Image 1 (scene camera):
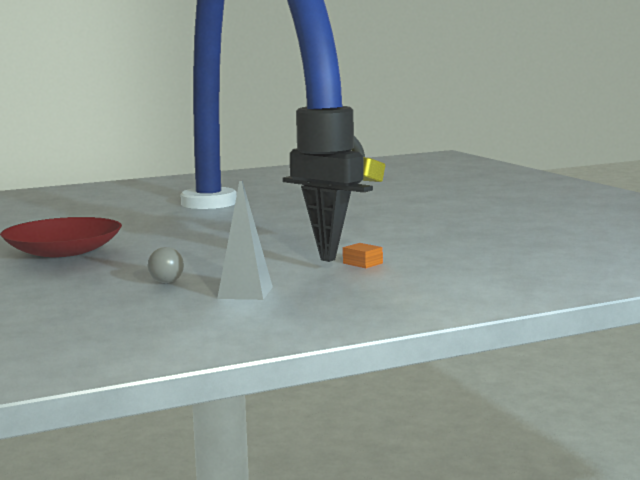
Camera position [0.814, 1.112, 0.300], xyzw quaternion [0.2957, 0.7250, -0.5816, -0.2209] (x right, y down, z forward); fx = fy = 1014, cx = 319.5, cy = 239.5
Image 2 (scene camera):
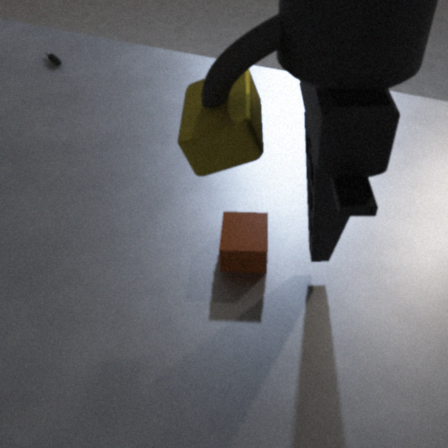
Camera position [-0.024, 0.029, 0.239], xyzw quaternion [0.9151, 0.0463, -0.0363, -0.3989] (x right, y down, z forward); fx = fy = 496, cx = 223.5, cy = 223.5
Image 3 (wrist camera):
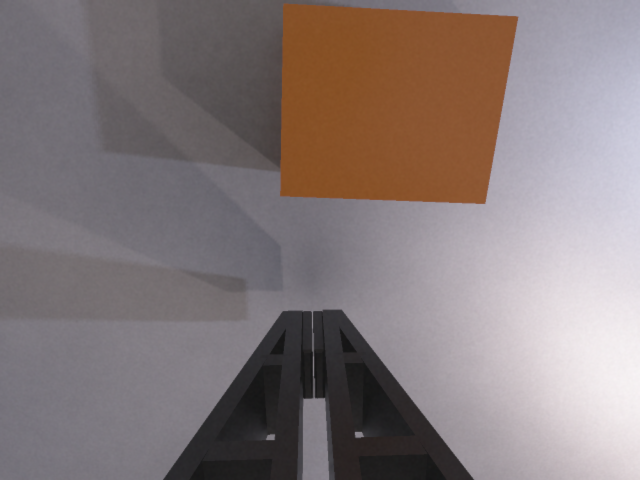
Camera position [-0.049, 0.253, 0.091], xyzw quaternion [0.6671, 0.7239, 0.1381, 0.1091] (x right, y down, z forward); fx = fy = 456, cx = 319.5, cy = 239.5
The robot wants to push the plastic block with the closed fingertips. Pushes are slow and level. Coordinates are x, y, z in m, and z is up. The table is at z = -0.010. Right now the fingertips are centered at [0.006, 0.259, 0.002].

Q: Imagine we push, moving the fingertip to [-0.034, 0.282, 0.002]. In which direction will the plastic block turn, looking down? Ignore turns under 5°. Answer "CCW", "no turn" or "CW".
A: CCW

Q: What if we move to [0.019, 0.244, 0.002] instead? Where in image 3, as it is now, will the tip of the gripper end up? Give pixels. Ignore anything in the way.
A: [242, 378]

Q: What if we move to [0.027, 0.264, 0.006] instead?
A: [327, 421]
